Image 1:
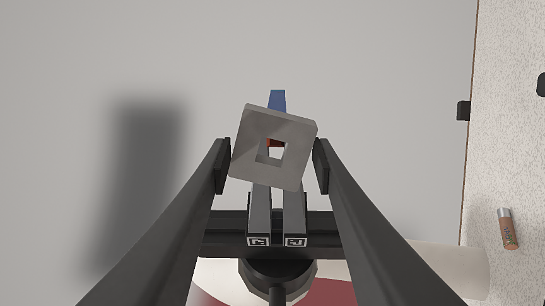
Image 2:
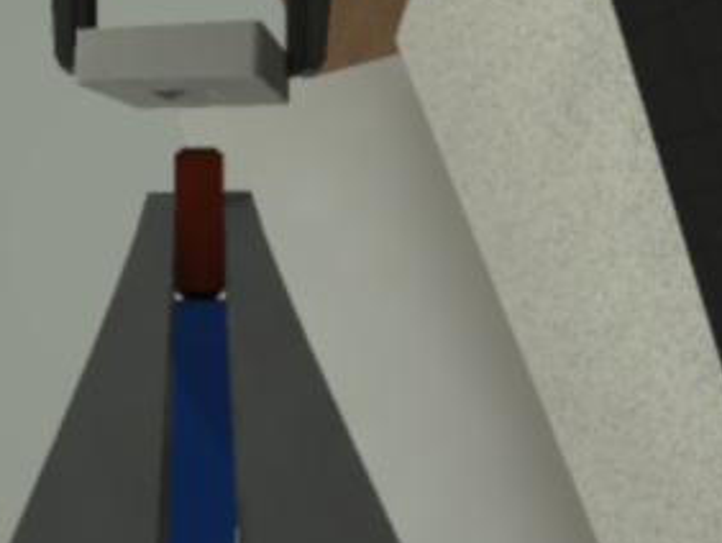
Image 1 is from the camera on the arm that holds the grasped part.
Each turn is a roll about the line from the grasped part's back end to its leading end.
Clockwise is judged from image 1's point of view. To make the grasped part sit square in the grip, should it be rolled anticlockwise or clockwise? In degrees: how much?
Anticlockwise, 15°

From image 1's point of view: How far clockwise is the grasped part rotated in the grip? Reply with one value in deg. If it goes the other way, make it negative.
15

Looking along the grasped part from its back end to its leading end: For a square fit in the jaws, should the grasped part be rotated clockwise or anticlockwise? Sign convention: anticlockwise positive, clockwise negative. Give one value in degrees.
15

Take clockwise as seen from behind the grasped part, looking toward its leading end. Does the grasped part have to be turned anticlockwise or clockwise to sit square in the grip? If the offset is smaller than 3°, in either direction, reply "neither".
Anticlockwise
